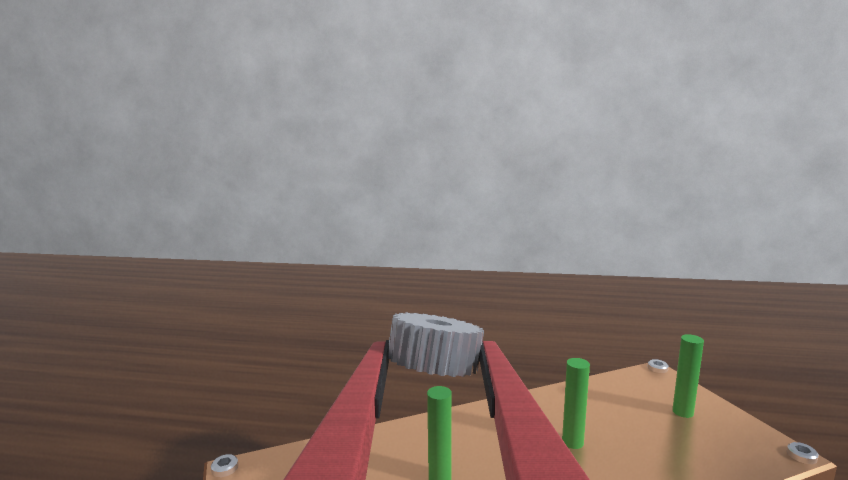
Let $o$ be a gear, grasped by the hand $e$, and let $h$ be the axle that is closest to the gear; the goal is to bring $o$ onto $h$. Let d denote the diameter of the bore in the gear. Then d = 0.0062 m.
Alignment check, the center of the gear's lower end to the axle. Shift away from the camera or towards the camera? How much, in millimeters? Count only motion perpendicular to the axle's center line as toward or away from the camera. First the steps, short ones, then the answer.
Leading end at (432, 362), axle at (439, 392)
Gap along the axis ≈ 11.8 mm
Pushed straight on, it lands at (432, 408)
Its miss has a component of 15.7 px towards the camera
Scale that way ≈ 2.33 px/mm
Offset = 15.7 / 2.33 = 6.7 mm
=> away, 6.7 mm
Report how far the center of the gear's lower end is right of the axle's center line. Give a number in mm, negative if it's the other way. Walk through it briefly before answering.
Leading end at (432, 362), axle at (439, 392)
Gap along the axis ≈ 11.8 mm
Pushed straight on, it lands at (432, 408)
Its miss has a component of 6.9 px left
Scale that way ≈ 4.16 px/mm
Offset = 6.9 / 4.16 = 1.7 mm
=> -1.7
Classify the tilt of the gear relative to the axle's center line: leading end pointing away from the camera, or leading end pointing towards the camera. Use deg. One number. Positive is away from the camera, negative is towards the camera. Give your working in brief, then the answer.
If it were straight, the gear would be seen about 62° from end-on
It's seen about 77° from end-on
Its top leans 77 - 62 = 15° away from the camera, so its leading end points towards the camera
=> -15
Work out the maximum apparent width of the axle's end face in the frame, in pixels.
24 px
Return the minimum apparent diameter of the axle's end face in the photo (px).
13 px
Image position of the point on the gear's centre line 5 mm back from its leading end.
(435, 340)
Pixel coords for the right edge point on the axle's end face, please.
(451, 392)
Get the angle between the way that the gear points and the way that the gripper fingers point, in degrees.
105°
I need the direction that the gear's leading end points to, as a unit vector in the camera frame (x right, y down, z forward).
[-0.16, 0.99, 0.00]
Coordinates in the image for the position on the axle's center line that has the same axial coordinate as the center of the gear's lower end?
(439, 348)
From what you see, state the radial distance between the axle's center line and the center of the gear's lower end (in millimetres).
6.9 mm
